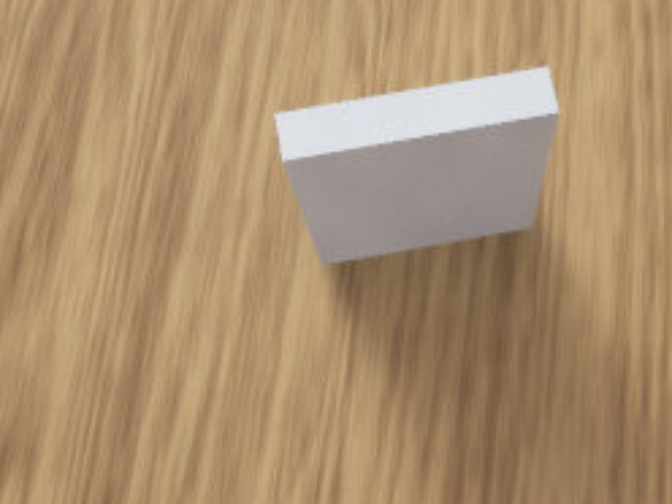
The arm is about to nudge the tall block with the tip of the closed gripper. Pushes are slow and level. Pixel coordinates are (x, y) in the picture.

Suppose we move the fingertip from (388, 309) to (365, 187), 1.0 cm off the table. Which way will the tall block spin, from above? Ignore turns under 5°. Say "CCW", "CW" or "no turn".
CW

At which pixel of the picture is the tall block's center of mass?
(420, 178)

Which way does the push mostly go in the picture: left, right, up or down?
up
